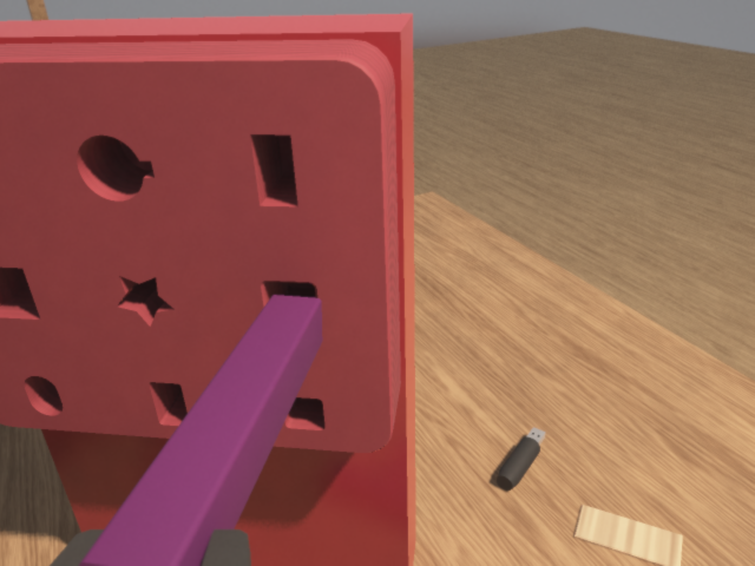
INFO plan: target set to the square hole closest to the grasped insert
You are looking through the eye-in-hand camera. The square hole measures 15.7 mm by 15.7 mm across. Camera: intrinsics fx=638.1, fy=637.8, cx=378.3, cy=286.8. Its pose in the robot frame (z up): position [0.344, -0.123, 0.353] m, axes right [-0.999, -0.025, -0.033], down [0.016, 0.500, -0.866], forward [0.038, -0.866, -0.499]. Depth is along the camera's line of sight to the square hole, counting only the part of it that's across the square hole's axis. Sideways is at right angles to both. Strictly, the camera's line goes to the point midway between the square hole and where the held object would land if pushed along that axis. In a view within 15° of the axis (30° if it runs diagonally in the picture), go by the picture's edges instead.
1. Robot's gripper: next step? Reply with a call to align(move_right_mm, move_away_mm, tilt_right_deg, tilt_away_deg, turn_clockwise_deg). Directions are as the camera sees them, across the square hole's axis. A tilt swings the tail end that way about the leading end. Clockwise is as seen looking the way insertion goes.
align(-3.4, 1.8, 3, 6, -2)
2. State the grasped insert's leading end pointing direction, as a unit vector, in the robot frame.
[-0.12, -0.99, -0.11]
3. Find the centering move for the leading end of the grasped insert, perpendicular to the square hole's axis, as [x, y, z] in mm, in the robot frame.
[3.8, -0.4, -0.1]
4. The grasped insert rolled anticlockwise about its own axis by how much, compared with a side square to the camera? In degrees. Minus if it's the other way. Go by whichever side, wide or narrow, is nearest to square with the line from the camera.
29
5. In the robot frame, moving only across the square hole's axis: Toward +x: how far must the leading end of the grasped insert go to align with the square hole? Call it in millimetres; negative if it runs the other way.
3.8
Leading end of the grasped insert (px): (297, 319)
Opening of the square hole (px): (290, 306)
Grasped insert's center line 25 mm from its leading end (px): (272, 362)
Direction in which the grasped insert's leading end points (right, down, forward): [0.14, -0.40, 0.91]
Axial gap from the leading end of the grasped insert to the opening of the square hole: 7.5 mm
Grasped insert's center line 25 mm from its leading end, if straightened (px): (273, 371)
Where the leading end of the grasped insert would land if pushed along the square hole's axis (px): (303, 306)
